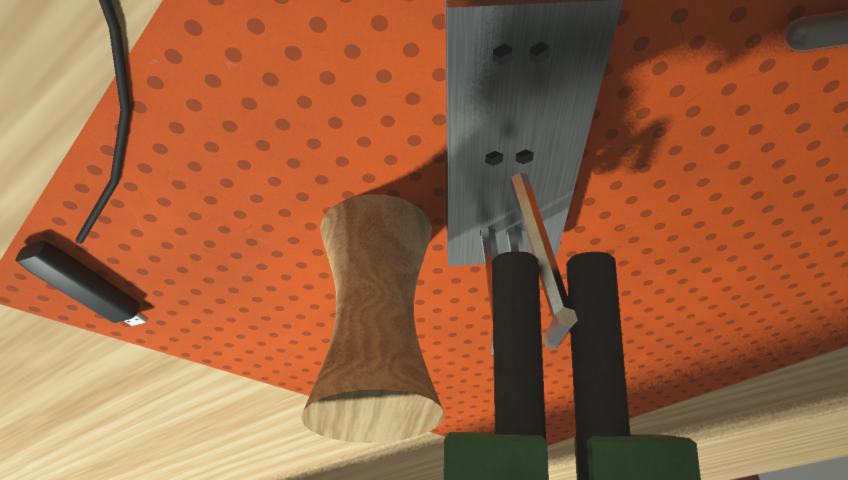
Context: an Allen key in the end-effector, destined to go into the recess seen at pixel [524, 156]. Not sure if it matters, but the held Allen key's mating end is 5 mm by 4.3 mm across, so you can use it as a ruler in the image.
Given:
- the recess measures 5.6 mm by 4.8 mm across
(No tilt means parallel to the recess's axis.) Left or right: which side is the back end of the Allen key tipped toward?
Right
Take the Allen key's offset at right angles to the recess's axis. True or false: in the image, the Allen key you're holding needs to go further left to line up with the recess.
False
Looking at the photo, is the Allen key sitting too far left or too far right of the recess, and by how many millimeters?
Too far left, 2.8 mm
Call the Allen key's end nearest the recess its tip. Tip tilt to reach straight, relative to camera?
13° away from the camera.
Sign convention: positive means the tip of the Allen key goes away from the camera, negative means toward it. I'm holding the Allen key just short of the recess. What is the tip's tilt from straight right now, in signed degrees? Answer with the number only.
-13
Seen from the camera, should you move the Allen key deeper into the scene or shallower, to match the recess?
Deeper
